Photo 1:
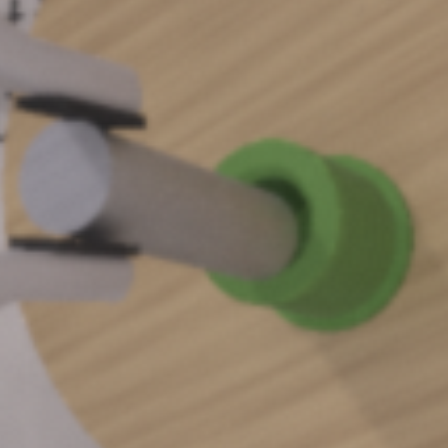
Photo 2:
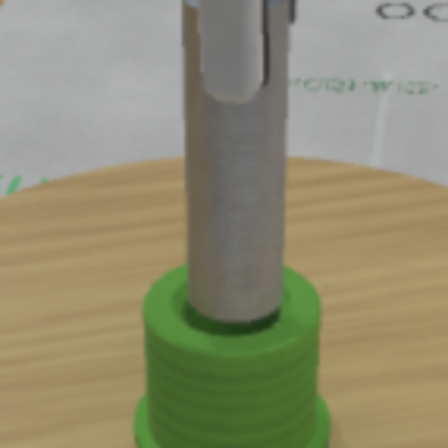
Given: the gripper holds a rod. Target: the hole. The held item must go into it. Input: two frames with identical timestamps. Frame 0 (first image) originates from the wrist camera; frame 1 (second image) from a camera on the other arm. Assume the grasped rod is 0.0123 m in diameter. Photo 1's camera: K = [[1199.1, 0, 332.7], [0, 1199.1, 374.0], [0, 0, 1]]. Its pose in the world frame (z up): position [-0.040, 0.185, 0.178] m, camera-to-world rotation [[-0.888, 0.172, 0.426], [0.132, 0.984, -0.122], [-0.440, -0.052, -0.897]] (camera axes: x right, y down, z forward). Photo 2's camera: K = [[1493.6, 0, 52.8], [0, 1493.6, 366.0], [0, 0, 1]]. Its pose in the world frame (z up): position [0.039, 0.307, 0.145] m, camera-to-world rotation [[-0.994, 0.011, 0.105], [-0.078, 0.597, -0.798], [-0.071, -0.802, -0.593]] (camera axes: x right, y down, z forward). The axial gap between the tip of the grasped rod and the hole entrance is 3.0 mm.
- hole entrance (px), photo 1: [263, 221]
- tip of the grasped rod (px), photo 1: [257, 236]
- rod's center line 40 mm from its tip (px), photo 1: [71, 178]
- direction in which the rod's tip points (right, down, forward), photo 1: [0.44, 0.05, 0.90]
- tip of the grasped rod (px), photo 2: [235, 294]
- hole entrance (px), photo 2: [231, 301]
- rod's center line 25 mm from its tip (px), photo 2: [235, 120]
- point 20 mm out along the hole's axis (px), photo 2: [231, 168]
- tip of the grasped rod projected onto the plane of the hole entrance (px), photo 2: [235, 313]
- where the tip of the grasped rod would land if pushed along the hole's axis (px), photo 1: [268, 240]
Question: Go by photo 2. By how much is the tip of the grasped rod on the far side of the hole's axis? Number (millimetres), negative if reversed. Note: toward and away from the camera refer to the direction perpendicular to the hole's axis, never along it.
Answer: -3
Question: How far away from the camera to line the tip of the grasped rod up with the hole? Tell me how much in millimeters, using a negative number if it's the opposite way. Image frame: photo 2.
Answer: +3
